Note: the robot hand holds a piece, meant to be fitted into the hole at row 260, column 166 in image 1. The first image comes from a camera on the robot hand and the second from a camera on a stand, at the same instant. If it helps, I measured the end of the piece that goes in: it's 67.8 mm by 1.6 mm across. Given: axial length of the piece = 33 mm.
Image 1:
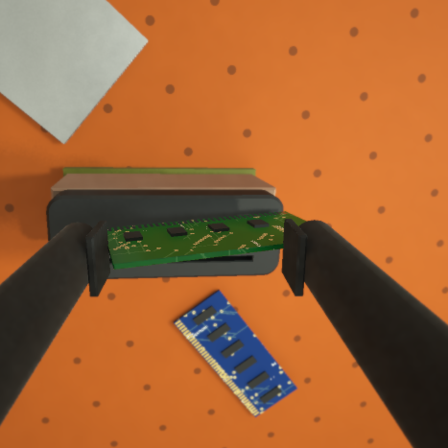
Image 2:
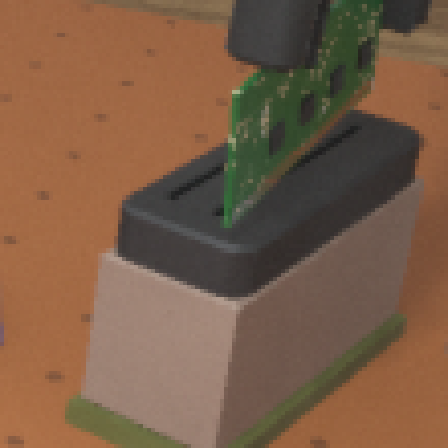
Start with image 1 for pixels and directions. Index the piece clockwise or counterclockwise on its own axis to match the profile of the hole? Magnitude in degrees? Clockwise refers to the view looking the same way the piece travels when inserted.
clockwise, 2°
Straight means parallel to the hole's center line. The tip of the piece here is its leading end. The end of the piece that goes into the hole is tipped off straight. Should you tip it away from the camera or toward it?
away
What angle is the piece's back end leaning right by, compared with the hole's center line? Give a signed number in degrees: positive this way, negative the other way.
+9
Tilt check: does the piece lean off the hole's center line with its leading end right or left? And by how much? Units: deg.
left, 9°
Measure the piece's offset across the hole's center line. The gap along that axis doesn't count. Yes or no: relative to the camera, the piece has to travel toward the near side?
No
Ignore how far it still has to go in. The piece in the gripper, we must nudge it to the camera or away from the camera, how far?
Away from the camera, 13.8 mm.
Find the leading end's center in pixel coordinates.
(199, 221)
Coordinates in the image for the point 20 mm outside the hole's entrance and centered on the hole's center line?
(170, 281)
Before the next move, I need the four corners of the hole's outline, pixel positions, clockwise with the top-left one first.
(79, 259), (250, 256), (249, 260), (79, 264)
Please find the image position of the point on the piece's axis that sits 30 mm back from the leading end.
(232, 249)
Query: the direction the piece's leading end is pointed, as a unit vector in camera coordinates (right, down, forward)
[-0.27, -0.25, 0.93]
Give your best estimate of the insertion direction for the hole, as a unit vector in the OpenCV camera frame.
[-0.10, -0.26, 0.96]
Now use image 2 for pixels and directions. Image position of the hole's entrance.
(247, 152)
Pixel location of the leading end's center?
(301, 154)
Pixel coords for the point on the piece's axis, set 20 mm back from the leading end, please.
(309, 75)
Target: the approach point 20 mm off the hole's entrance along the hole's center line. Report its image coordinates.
(260, 71)
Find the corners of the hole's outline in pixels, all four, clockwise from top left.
(168, 194), (311, 111), (318, 113), (176, 197)
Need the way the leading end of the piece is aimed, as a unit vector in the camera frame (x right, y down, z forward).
[0.06, 0.82, 0.57]
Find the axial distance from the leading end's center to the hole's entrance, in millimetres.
9.1 mm
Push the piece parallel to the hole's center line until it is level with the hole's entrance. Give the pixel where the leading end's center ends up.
(294, 191)
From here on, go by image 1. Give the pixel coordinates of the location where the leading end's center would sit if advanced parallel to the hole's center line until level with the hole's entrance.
(196, 214)
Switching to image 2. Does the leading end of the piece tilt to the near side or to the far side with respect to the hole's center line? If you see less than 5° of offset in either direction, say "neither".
far side
